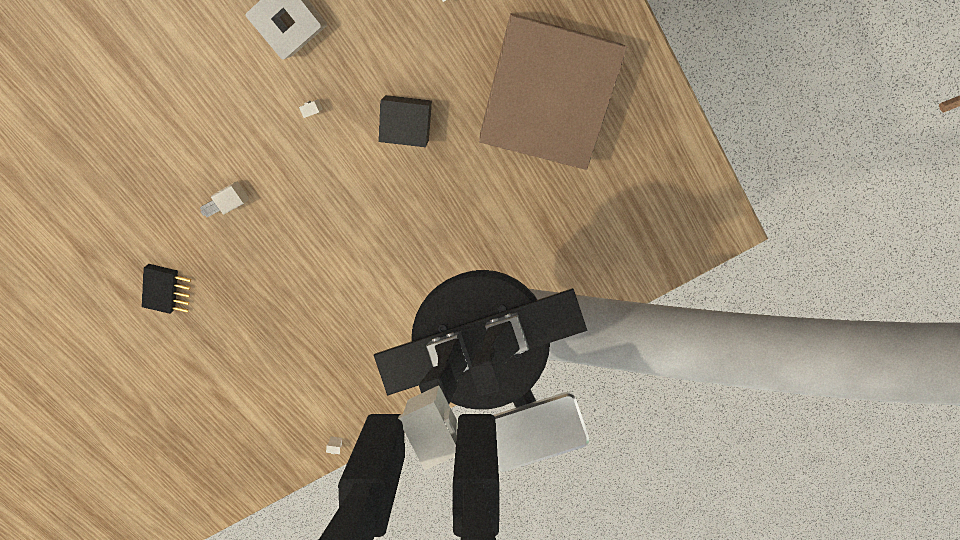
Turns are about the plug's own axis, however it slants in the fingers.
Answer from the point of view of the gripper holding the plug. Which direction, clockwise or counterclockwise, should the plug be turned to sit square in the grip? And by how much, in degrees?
Clockwise, 25.8°
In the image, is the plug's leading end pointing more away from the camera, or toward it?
Away
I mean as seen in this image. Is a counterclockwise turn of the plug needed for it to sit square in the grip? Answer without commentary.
No
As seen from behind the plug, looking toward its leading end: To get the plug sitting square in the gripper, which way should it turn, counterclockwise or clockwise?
Clockwise
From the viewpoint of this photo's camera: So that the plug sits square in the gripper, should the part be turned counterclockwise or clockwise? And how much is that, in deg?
Clockwise, 25.8°
